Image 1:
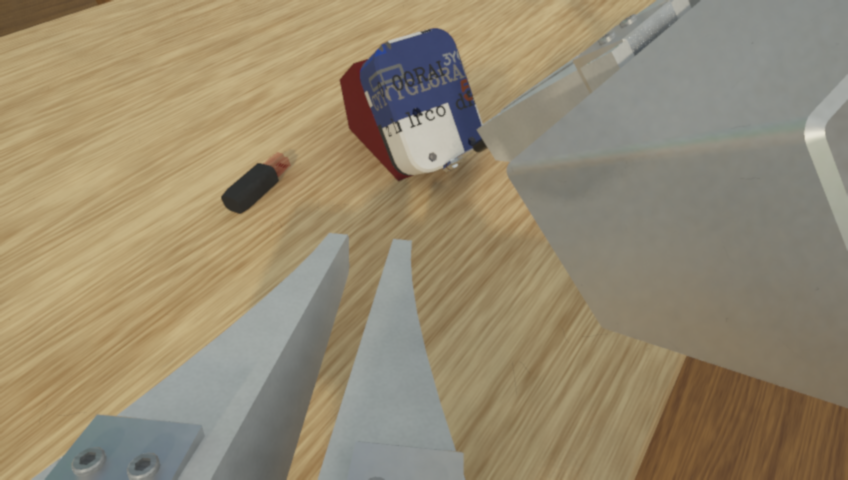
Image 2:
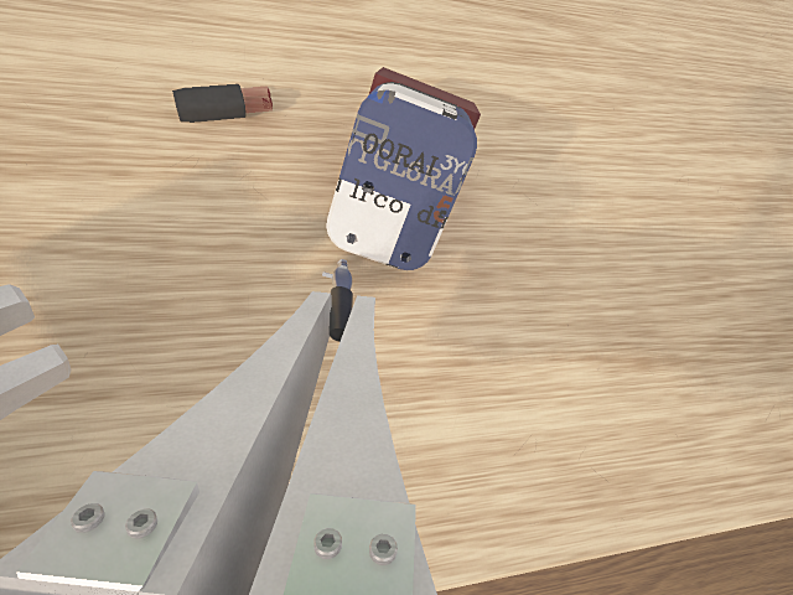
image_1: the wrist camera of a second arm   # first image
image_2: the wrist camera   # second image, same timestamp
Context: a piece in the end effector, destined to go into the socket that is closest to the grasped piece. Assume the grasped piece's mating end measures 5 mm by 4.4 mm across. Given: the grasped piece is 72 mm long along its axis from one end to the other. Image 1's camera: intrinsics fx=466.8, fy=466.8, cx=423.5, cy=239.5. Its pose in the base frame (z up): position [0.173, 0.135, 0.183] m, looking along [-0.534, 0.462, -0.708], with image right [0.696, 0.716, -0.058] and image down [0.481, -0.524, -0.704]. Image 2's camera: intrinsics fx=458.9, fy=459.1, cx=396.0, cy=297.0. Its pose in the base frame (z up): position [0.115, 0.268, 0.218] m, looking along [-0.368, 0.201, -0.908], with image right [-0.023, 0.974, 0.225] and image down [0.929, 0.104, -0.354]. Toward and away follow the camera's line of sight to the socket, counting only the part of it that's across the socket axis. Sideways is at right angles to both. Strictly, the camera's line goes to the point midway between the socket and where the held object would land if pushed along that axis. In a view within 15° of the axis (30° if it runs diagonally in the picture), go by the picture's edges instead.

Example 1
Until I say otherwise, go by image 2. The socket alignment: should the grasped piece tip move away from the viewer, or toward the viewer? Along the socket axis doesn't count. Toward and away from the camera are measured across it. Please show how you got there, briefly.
Image 2: tip at (342, 263), socket at (351, 238)
Image 1: tip at (446, 168), socket at (432, 157)
Let g be the gap along the axis, d the offset away from image 2's camera, and s the offset to the right in image 2
s ≈ 0.3 mm
In image 2 it looks 12.1 mm out along the axis: 0.42 g + 0.91 d = 12.1
In image 1 it looks 7.6 mm across the axis (down is positive): 1.0 d - 0.08 s = 7.6
Solving: g = 12.3 mm, d = 7.6 mm
=> Toward

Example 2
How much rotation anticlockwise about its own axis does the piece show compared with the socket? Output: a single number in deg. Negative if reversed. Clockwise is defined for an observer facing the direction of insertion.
1

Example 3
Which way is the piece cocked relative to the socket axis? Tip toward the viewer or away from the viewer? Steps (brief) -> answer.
If it were straight, the piece would be seen about 28° from end-on
It's seen about 18° from end-on
Its tail end leans 28 - 18 = 10° toward the viewer, so its tip points away from the viewer
=> Away

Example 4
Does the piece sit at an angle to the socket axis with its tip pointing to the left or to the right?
Left
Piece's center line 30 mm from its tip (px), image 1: (473, 150)
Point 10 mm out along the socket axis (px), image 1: (440, 155)
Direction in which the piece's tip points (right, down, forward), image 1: [-0.40, 0.15, 0.90]
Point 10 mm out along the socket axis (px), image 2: (348, 247)
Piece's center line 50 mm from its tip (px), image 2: (341, 307)
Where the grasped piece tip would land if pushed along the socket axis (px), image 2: (347, 252)
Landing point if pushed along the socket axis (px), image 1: (437, 169)

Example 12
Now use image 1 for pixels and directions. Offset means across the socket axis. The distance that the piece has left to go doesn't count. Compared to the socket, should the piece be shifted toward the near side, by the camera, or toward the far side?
Toward the near side, 1.1 mm.

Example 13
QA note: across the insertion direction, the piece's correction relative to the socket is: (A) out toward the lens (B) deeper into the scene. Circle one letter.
A
